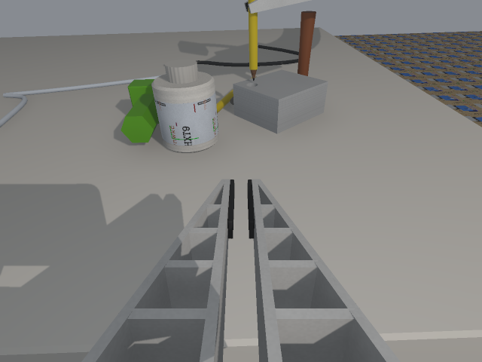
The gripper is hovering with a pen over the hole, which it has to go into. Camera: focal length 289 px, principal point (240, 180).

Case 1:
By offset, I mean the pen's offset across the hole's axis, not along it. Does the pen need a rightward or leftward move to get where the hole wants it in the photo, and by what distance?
Leftward, 1.8 mm
